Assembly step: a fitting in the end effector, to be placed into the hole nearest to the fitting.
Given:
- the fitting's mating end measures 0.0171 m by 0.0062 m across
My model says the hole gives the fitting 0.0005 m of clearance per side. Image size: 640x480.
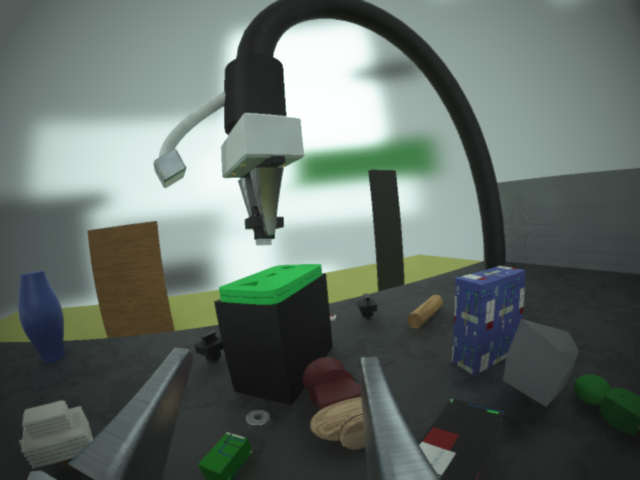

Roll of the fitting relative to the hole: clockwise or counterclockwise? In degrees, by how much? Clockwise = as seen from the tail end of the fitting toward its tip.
clockwise, 38°
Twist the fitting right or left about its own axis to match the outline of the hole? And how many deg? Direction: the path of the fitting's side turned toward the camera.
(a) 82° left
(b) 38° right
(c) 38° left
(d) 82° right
b
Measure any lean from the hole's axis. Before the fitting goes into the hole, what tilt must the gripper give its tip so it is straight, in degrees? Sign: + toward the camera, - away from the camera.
-6°
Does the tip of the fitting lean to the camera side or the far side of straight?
It leans to the camera side, by 6°.
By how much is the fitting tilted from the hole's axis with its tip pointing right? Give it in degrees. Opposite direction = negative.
-4
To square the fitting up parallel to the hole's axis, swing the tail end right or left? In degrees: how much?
left, 4°
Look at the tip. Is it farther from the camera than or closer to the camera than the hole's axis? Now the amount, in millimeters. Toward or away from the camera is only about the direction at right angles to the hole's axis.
Hard to tell from this view: somewhere between 25.0 mm closer and 2.0 mm closer. I'd look again from closer, or from another side.
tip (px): [264, 245]
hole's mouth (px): [272, 274]
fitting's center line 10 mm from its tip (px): [264, 234]
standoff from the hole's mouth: 30.4 mm
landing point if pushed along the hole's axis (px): [268, 276]
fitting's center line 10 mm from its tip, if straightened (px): [263, 235]
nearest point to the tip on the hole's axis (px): [268, 244]
